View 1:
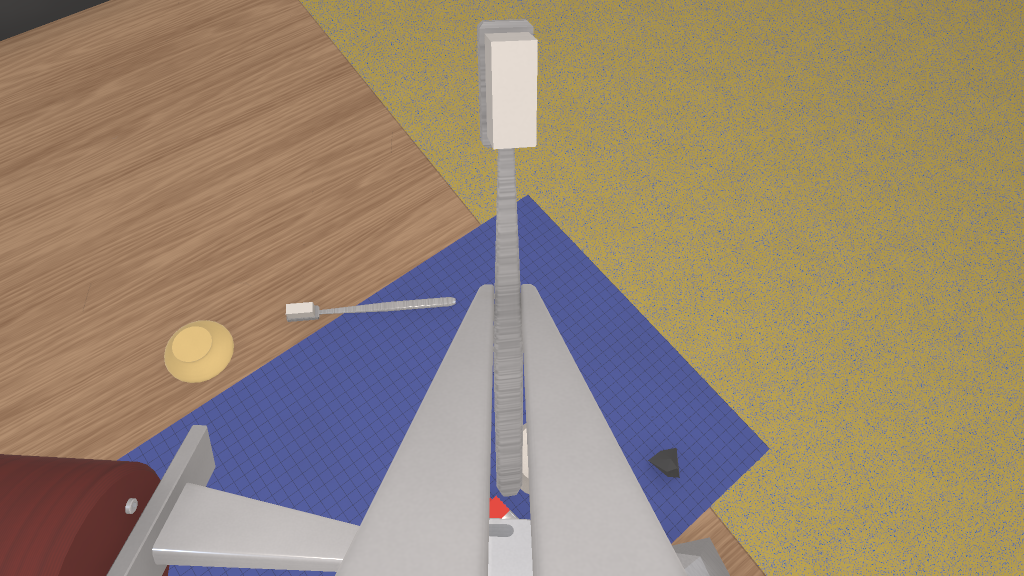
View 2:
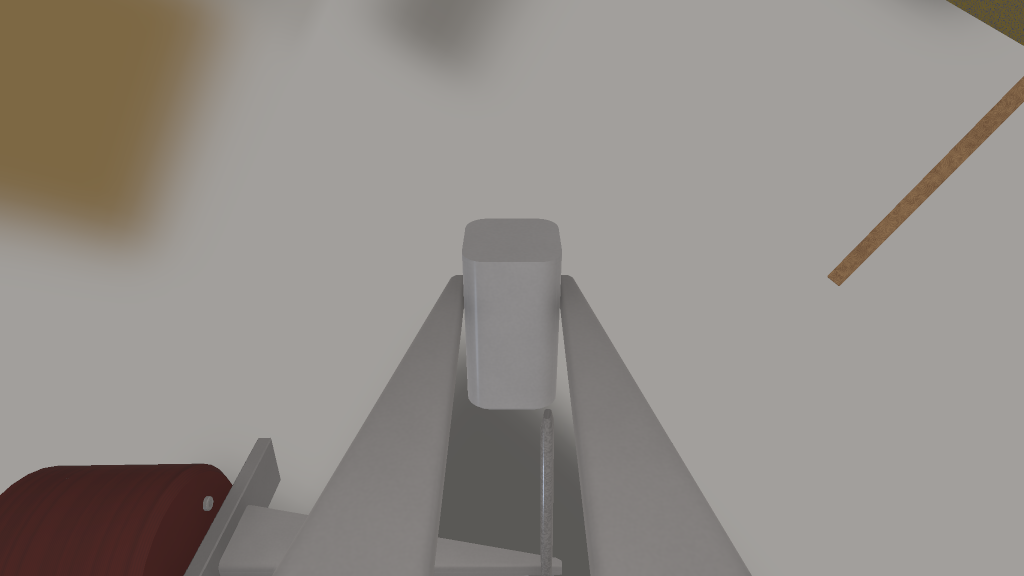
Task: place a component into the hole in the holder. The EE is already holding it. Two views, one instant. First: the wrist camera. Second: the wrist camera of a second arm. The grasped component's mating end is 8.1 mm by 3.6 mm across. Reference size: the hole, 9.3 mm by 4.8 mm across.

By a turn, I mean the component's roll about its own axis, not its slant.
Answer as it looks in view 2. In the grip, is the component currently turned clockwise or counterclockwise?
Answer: clockwise

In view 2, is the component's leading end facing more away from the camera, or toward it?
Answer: toward
